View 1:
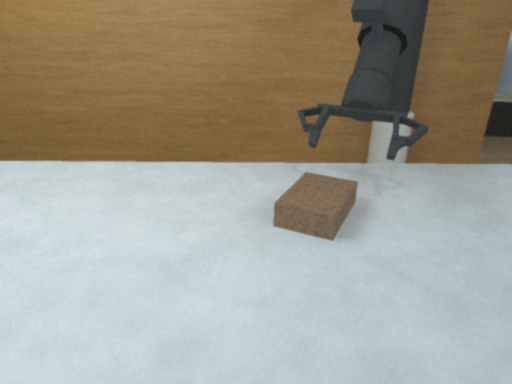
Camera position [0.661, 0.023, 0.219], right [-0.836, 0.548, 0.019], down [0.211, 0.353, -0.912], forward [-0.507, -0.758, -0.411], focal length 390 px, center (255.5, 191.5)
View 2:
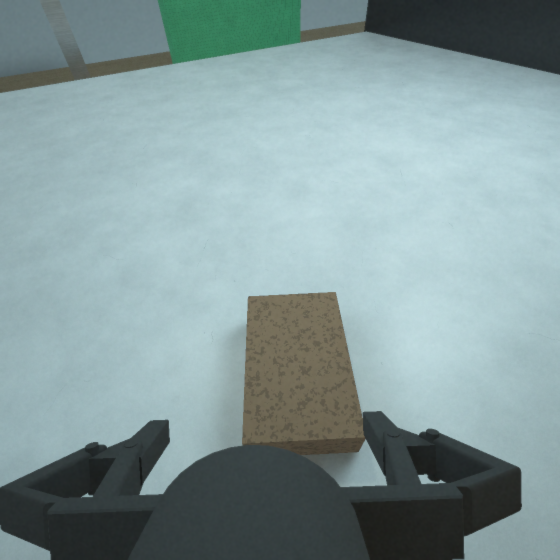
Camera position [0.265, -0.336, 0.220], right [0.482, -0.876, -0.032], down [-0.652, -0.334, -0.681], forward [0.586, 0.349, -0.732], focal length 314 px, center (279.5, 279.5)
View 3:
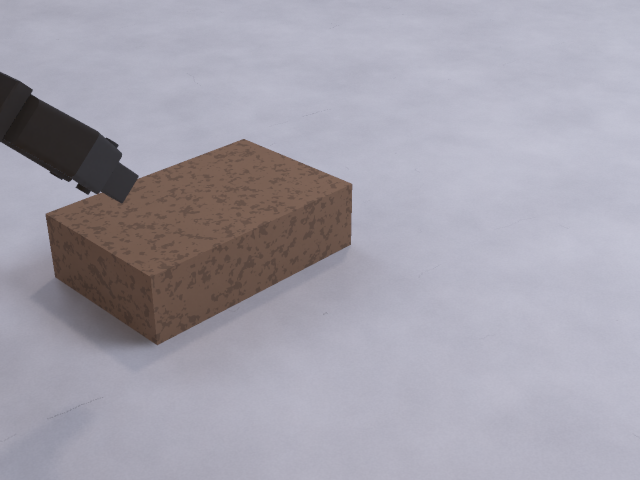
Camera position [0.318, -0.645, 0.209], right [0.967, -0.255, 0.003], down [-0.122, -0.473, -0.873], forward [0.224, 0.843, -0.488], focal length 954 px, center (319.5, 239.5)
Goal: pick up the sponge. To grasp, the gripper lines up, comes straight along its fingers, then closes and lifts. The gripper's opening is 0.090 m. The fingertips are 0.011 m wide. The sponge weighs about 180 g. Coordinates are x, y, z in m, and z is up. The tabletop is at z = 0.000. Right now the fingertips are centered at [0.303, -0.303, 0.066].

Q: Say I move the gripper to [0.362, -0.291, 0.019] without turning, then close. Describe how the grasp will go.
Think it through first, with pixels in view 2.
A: Open fingertips: [235, 366] and [363, 360]
Their height above the table: 0.019 m
Way in: clear.
The fingers overlap it by 0.021 m from their tips.
Width at the pads: 0.069 m
Once gripped, the pads press on it head-on.
Weight: about 180 g
Center of mass: [296, 365]
The pads can hold that.
Answer: It's held firmly, and lifts cleanly.

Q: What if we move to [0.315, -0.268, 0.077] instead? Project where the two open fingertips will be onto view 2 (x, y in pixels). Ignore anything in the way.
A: [126, 367] and [306, 360]

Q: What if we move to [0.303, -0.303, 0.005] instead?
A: [198, 464] and [346, 458]

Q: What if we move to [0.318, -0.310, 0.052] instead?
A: [207, 421] and [381, 414]

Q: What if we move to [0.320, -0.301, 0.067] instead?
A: [190, 397] and [372, 390]
